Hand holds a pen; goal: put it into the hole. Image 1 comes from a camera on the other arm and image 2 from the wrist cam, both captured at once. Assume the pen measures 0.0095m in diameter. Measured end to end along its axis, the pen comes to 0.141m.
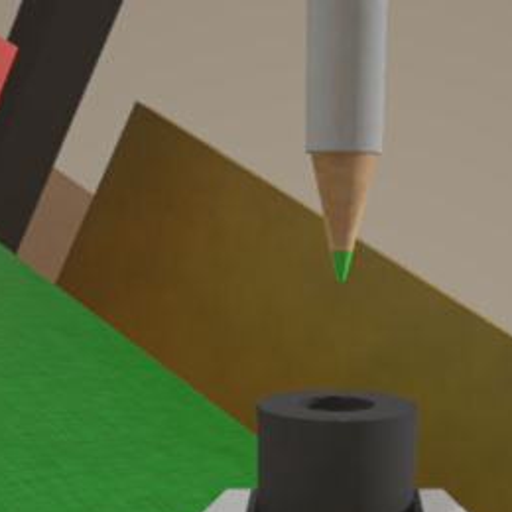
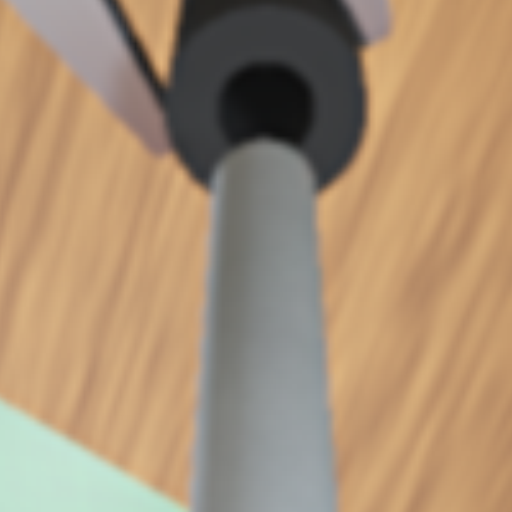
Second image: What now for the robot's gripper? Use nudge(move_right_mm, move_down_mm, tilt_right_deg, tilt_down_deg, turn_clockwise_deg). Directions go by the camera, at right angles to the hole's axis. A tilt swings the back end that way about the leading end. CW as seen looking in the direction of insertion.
nudge(0.2, 0.1, 0, 0, 0)

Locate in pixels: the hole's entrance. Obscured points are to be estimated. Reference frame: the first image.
(336, 403)

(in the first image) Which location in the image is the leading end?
(340, 280)

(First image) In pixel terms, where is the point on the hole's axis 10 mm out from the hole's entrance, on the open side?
(338, 327)

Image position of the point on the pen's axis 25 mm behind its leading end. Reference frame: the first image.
(345, 69)

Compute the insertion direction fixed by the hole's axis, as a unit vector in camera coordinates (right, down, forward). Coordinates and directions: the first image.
[-0.02, 0.96, 0.27]

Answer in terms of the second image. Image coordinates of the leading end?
(263, 149)

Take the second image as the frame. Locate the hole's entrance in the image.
(266, 110)

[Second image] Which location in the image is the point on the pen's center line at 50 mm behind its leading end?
(263, 313)

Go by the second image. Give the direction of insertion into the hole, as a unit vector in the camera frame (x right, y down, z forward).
[0.04, -0.43, 0.90]

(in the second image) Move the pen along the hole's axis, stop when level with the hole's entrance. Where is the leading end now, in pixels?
(263, 109)

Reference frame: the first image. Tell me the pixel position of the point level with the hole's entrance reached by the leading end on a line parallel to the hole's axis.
(338, 403)

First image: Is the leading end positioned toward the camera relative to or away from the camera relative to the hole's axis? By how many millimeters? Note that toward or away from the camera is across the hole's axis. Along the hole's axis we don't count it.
Toward, 0.2 mm
